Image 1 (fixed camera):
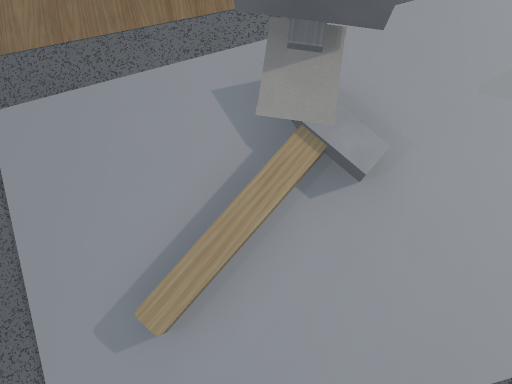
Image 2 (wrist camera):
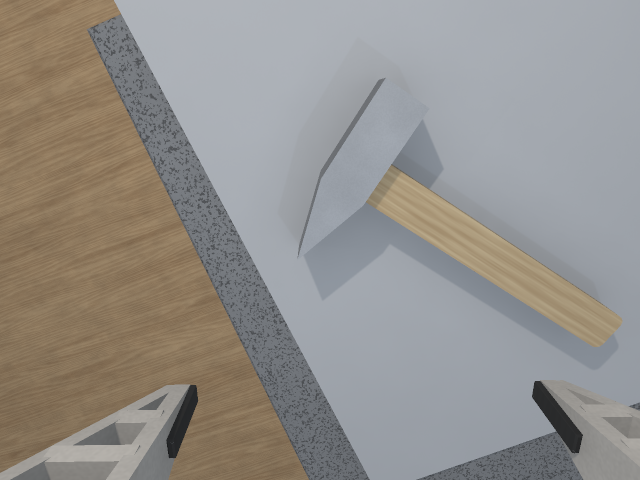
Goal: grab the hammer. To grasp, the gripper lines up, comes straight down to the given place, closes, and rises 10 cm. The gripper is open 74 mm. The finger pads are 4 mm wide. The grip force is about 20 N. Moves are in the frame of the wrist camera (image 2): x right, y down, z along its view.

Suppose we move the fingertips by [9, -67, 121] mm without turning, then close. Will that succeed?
No.
